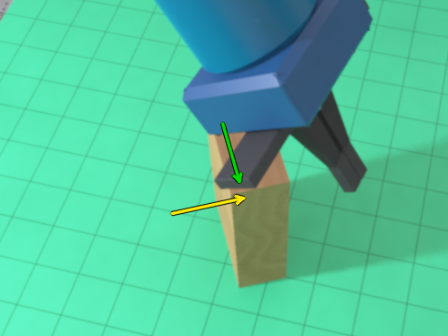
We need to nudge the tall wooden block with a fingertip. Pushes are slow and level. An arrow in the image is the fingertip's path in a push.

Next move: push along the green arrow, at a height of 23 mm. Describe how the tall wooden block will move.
It slides along with almost no turn.
